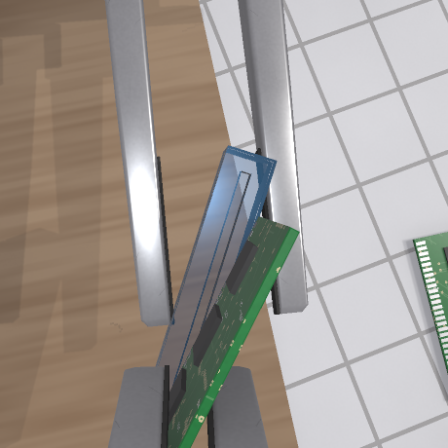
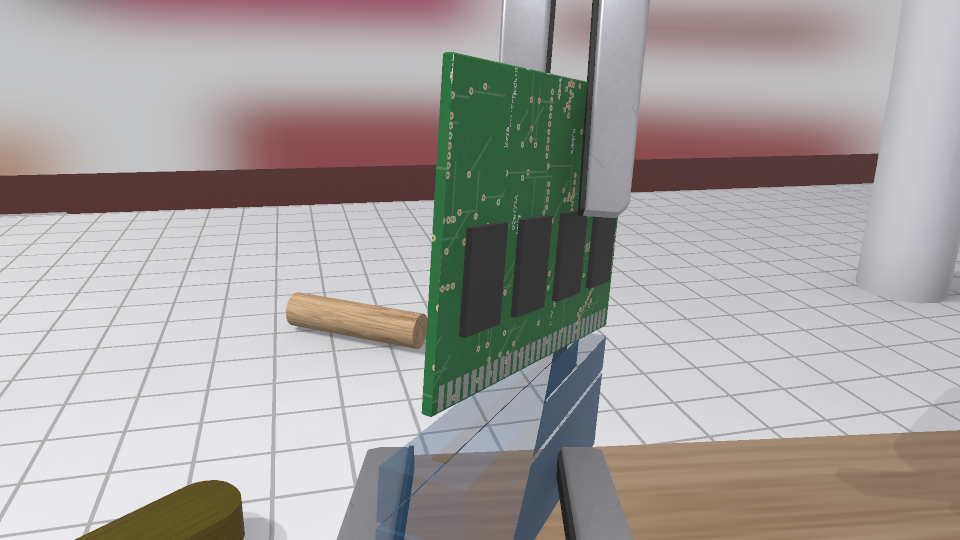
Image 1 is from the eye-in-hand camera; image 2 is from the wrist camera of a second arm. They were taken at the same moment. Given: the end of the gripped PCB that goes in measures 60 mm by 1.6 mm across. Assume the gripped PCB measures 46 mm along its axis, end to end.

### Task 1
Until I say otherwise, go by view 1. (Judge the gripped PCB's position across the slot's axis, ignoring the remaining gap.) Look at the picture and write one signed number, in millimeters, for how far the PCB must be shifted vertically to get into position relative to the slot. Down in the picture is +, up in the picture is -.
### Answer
-7.5 mm
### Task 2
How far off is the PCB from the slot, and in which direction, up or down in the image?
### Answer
7.5 mm down
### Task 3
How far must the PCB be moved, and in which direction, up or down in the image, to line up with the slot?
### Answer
7.5 mm up
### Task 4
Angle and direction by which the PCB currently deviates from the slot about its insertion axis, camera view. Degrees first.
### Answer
9° clockwise
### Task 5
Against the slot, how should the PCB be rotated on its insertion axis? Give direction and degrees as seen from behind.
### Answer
Anticlockwise 9°
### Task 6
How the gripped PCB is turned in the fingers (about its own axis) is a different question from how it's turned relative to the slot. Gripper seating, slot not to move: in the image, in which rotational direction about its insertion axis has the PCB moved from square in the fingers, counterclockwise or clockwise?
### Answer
Clockwise
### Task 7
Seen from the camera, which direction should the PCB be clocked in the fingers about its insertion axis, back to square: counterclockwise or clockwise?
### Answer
counterclockwise
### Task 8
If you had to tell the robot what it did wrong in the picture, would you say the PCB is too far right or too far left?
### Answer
I'd say it's too far left.
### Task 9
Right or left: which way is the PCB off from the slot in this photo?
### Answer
It's off to the left.
